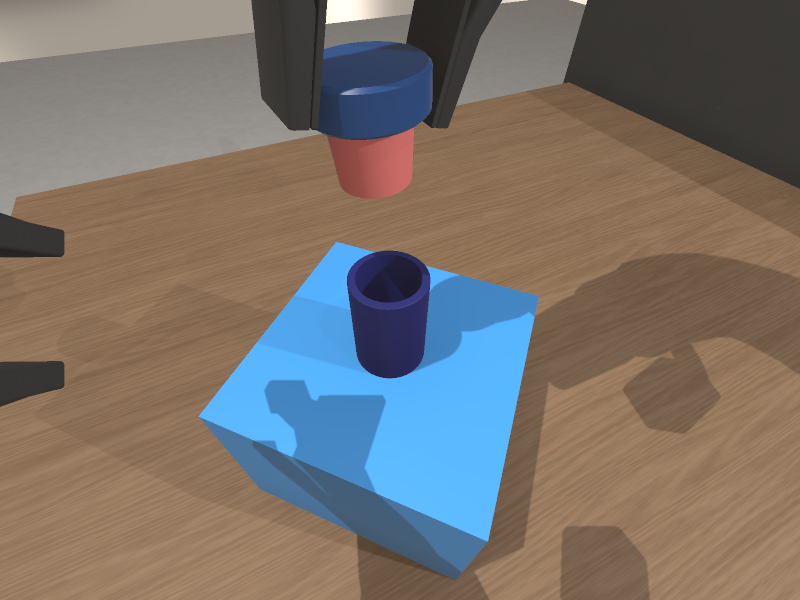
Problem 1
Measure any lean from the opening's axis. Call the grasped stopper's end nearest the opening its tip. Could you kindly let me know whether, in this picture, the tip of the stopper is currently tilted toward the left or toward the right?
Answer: The tip is tilted toward the right.
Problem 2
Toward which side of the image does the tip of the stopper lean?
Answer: Right
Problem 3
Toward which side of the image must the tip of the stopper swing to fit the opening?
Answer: Left
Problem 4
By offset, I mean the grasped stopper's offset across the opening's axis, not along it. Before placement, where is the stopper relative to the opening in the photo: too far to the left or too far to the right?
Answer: It's too far to the left.
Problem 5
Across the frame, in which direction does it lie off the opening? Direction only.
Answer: left
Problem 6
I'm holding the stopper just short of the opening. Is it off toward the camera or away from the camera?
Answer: It's off away from the camera.
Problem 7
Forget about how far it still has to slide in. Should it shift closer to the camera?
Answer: Yes
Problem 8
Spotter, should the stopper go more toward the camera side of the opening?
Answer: Yes
